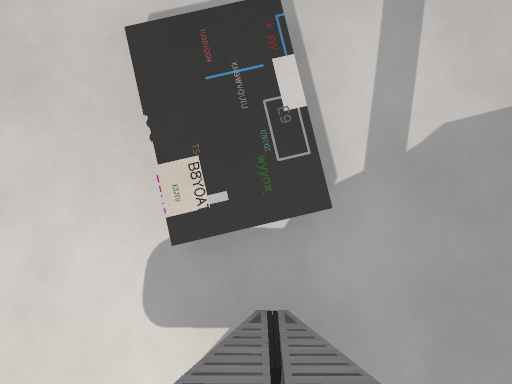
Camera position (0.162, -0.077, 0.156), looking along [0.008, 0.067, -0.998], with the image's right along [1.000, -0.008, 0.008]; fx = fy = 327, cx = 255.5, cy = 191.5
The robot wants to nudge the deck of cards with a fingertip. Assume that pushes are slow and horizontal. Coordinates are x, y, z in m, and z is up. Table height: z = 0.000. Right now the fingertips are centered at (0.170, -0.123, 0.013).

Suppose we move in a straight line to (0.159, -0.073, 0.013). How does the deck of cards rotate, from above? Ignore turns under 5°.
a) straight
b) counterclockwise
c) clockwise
a

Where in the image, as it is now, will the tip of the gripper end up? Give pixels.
(246, 204)

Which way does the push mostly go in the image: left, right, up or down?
up

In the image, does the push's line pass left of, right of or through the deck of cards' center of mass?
Through it
